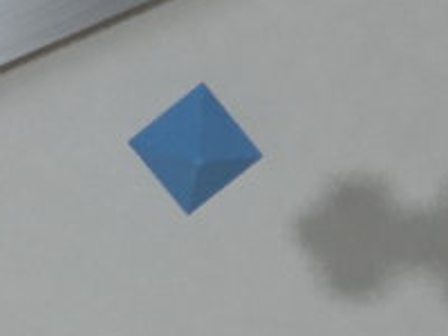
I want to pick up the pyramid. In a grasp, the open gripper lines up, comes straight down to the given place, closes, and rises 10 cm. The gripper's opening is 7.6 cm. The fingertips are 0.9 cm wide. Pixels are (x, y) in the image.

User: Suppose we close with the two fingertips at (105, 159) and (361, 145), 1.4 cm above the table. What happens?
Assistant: It slips out of the fingers as they lift.
